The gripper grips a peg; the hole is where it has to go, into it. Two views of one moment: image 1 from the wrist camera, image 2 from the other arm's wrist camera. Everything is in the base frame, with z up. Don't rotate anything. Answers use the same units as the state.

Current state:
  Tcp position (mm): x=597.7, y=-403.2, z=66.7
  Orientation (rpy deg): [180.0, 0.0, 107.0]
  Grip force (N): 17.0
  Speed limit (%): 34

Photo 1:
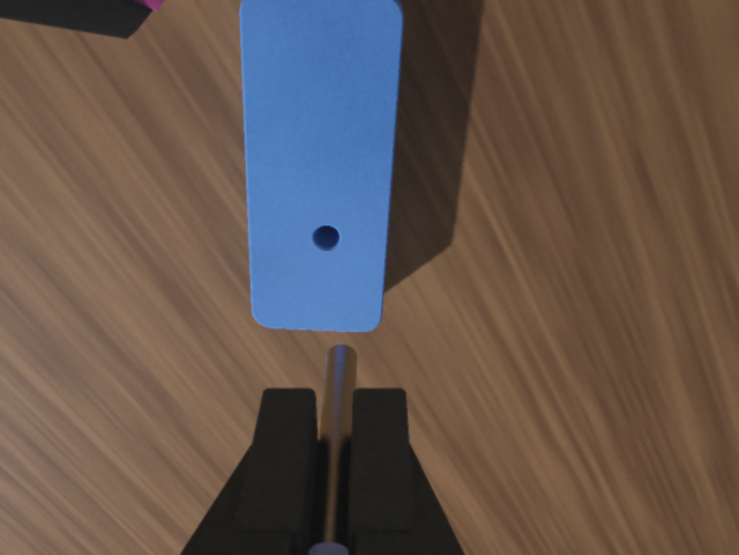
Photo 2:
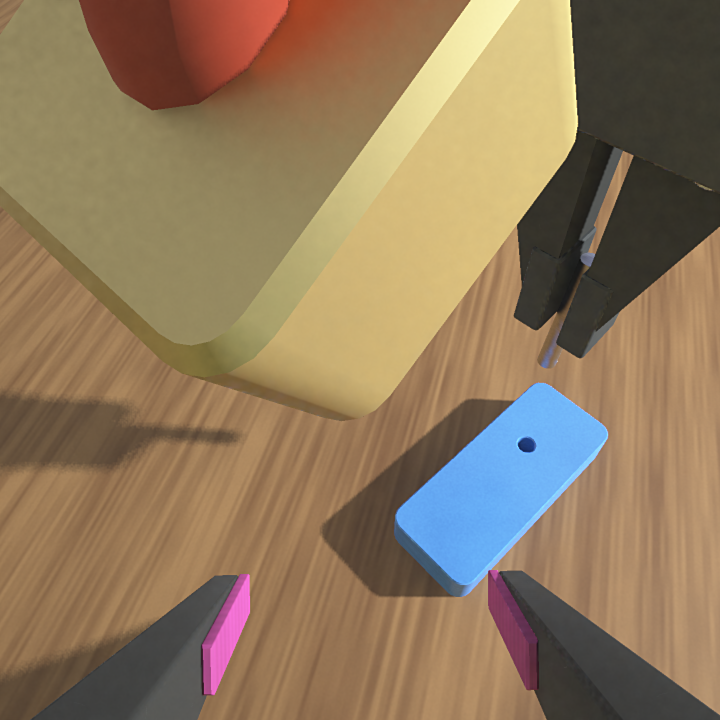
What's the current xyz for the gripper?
x=597.7, y=-403.2, z=66.7
